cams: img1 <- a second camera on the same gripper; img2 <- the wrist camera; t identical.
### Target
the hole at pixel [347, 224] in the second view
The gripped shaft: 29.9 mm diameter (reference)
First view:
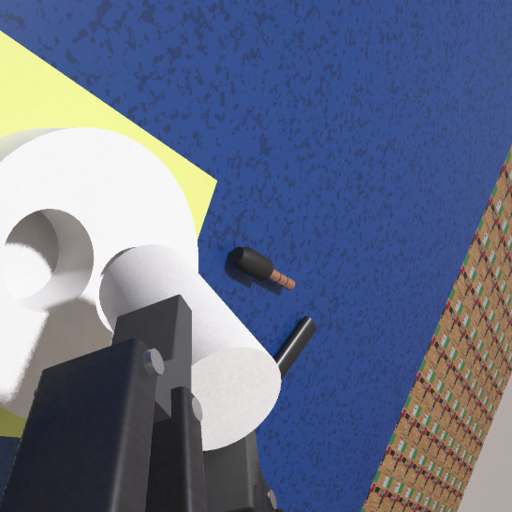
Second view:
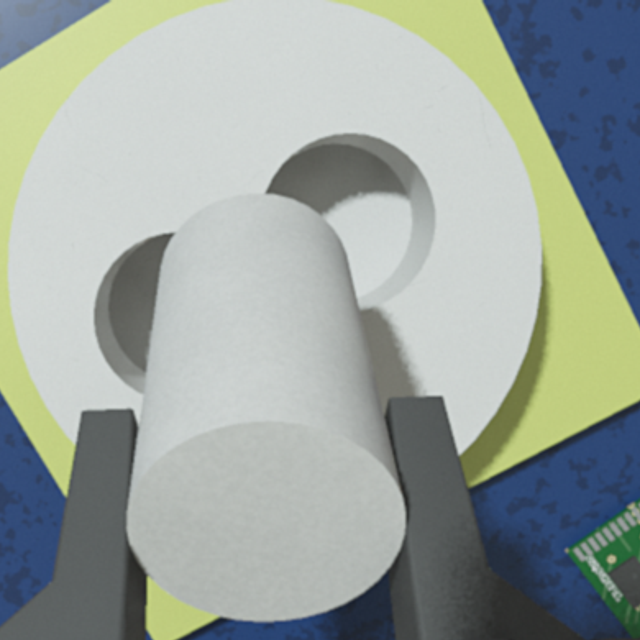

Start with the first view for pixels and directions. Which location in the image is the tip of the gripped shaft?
[147, 289]
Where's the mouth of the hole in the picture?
[132, 292]
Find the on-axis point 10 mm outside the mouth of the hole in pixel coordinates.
[150, 297]
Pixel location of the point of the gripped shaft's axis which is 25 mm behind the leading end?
[176, 333]
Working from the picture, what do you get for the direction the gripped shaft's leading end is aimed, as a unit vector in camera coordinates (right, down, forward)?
[-0.37, -0.54, 0.76]
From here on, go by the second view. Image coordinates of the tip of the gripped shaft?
[254, 282]
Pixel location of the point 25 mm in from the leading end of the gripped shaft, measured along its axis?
[258, 373]
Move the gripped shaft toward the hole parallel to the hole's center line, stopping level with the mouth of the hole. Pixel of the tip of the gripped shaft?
[250, 272]
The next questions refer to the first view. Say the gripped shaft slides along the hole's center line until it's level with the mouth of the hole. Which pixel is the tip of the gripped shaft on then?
[91, 273]
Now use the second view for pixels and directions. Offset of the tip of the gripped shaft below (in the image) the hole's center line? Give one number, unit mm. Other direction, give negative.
9.1
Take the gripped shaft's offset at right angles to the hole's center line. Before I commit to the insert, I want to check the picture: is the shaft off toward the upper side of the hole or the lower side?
It's off toward the lower side in the picture.
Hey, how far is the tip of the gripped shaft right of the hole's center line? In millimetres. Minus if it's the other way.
-18.1
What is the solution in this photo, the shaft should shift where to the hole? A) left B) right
B
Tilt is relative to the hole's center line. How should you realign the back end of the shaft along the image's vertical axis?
Tilt it up
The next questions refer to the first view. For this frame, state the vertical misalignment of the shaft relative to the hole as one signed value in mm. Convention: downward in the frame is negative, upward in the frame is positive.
+2.1 mm
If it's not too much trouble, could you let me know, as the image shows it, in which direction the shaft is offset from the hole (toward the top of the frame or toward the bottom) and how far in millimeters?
Toward the top of the frame, 2.1 mm
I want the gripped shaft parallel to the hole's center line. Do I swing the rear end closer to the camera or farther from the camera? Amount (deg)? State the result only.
14 degrees farther
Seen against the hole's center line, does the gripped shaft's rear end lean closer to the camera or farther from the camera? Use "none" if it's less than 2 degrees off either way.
closer
